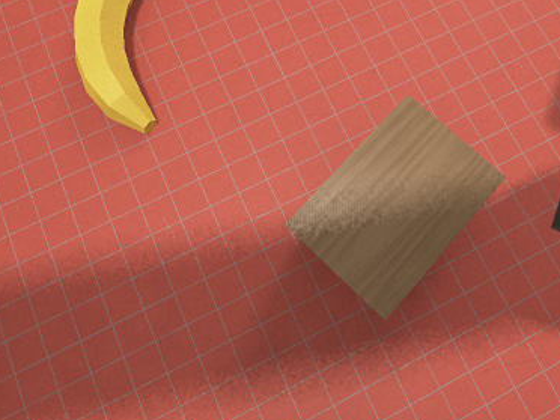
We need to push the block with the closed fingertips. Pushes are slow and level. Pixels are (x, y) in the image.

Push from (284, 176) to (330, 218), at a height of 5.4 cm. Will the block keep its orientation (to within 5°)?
No
